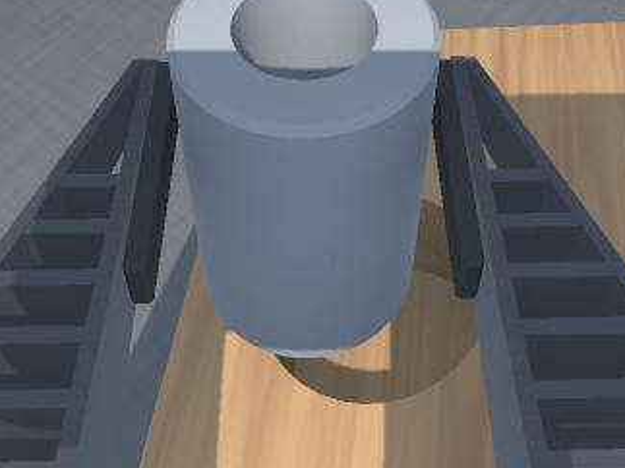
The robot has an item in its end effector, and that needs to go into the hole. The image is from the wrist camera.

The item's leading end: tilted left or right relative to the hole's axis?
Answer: Left
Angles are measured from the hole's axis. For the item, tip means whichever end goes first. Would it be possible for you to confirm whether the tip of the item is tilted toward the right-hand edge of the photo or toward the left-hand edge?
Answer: It is tilted toward the left-hand edge.
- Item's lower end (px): (308, 257)
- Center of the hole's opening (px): (373, 287)
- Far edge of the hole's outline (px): (341, 199)
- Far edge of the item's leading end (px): (283, 176)
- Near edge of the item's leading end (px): (336, 353)
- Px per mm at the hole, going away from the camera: 5.7
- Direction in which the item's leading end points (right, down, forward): [-0.01, 0.74, 0.67]
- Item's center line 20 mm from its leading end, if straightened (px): (277, 176)
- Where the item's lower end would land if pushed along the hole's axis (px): (322, 295)
